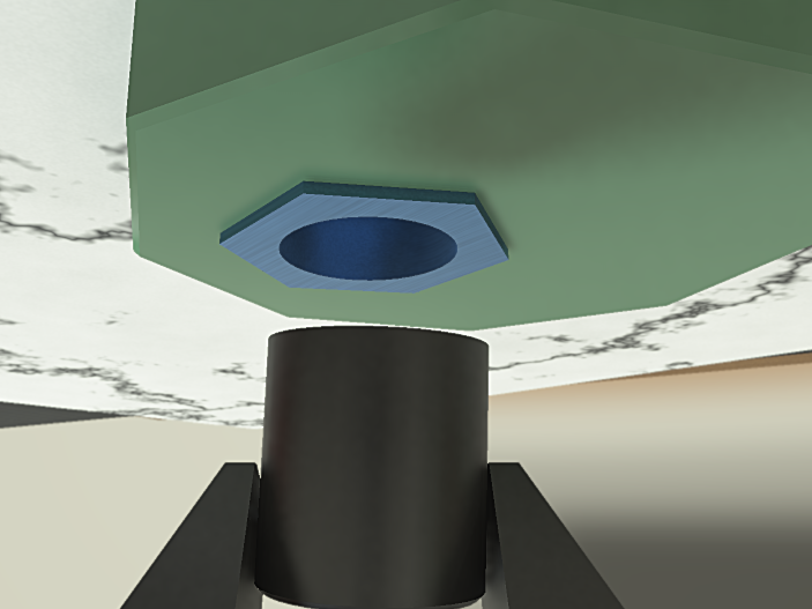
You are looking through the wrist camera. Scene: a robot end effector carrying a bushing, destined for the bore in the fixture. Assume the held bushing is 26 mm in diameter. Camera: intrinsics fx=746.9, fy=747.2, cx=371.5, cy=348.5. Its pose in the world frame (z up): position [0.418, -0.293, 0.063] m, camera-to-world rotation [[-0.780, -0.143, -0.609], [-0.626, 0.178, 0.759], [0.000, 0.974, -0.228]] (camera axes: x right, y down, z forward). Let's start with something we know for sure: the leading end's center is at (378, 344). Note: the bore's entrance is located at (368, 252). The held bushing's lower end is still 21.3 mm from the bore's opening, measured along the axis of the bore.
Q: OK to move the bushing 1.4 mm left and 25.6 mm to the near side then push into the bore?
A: Not yet. That move goes the wrong way. Swing the bushing's back end 2 degrees right and 5 degrees to the near side, pivoting on its leading end. Move the bushing 1.4 mm left and 25.6 mm to the far side. Then guide it straight in.
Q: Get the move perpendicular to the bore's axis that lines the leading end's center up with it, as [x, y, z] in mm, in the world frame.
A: [-15.0, 20.8, 0.0]
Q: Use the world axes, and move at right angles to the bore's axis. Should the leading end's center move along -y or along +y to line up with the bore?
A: +y
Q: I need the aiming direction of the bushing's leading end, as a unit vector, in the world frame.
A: [0.03, -0.09, -1.00]
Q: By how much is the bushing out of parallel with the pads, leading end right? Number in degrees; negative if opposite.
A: +2
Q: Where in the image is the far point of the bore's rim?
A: (368, 280)
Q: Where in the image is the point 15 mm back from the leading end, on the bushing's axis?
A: (373, 472)
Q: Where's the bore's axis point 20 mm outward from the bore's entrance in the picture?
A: (368, 375)
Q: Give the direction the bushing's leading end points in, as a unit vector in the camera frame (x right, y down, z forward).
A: [0.04, -0.99, 0.14]
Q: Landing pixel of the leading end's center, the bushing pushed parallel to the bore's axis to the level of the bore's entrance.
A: (378, 179)
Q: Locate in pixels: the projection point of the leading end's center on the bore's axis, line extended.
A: (368, 384)
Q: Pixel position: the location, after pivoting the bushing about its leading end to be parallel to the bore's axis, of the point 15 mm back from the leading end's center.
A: (378, 472)
